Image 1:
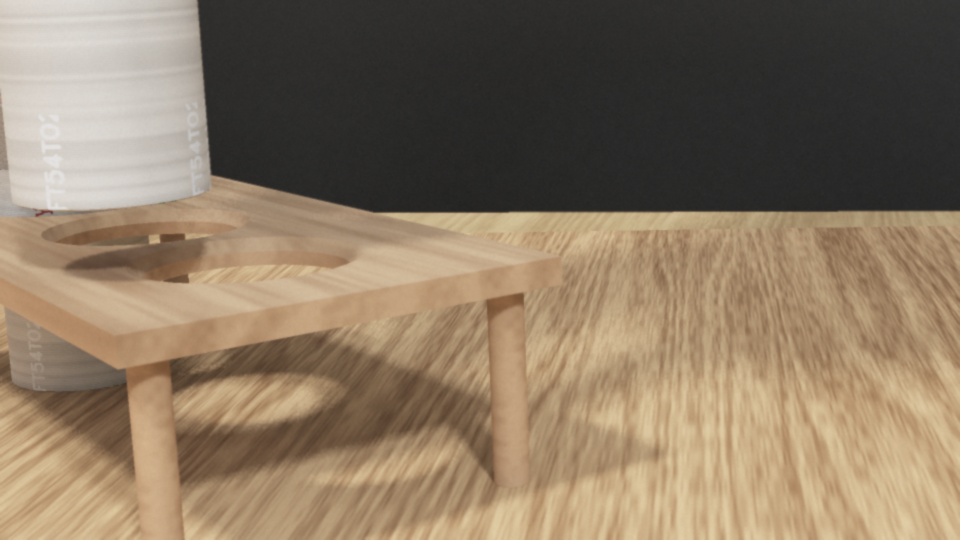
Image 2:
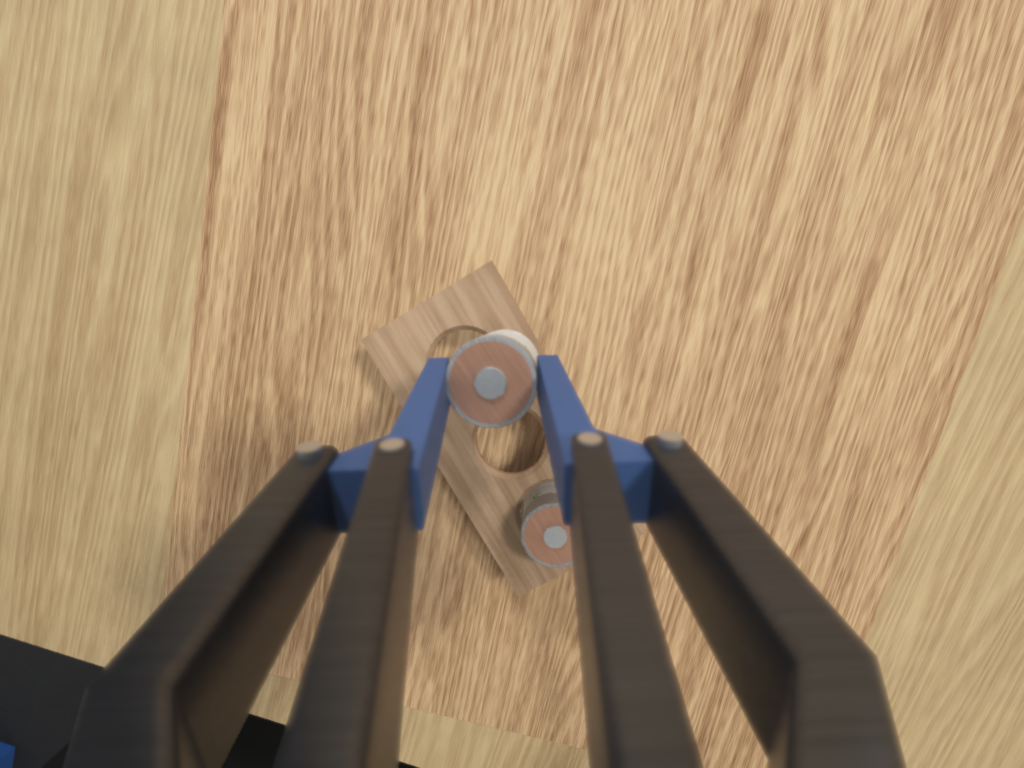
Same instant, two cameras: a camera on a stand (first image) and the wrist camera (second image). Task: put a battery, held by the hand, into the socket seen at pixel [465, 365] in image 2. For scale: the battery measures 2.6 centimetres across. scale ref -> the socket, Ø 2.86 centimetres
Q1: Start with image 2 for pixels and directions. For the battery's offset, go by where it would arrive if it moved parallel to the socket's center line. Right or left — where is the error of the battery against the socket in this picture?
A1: Right

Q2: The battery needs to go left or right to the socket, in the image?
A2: Left

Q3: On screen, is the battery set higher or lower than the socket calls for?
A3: higher

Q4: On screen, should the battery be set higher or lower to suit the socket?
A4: lower

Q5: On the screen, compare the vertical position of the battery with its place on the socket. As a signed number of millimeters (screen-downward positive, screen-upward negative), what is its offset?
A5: -2 mm
